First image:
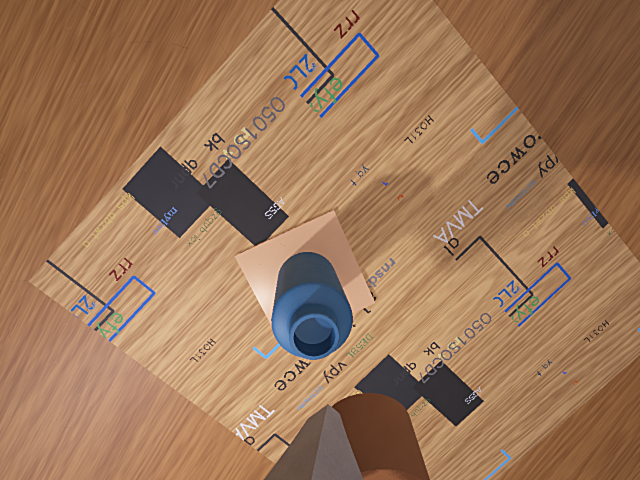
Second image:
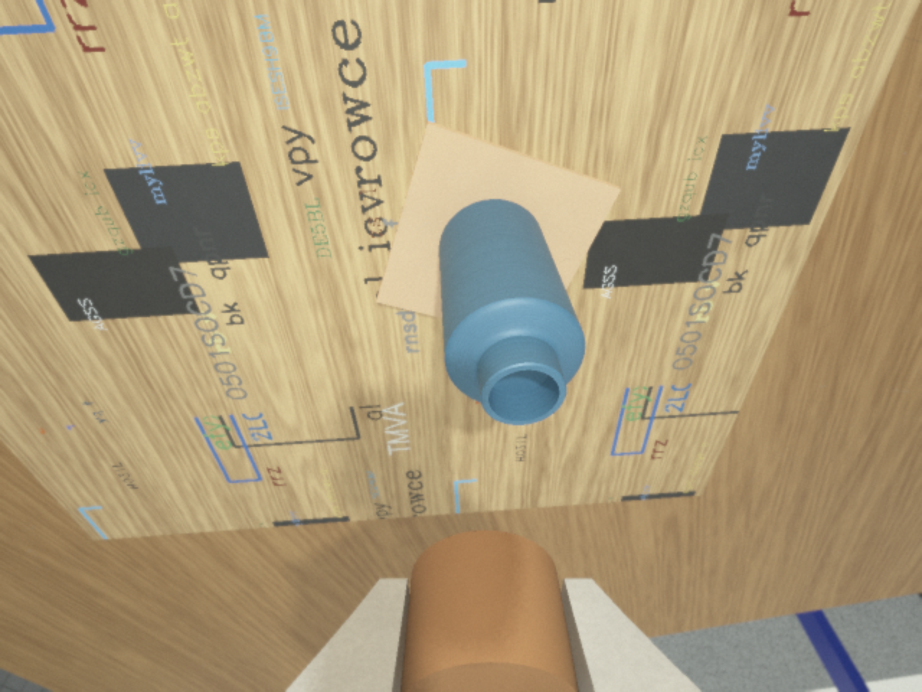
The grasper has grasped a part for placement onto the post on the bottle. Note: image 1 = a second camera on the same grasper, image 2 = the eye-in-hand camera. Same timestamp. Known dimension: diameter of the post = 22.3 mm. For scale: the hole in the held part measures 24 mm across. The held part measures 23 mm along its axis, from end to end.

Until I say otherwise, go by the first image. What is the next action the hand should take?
Swing the part's back end 5° to the right and 7° toward the viewer, pivoting on its leading end. Shift the part 0.0113 m to the left and 0.0099 m toward the viewer. Then slide it straight on.
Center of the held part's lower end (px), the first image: (365, 427)
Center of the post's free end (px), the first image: (314, 337)
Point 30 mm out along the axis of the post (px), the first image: (320, 379)
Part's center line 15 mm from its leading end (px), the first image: (373, 477)
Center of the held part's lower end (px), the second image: (484, 578)
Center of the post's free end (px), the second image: (524, 396)
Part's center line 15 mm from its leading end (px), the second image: (487, 659)
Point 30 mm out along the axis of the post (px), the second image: (546, 497)
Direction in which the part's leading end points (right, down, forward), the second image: [0.00, -0.50, 0.86]
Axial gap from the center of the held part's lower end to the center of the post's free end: 0.0444 m
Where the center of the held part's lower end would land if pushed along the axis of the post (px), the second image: (467, 411)
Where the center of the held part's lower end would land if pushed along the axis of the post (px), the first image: (343, 351)
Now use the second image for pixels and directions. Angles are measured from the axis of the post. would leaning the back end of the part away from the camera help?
yes
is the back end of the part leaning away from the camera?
no
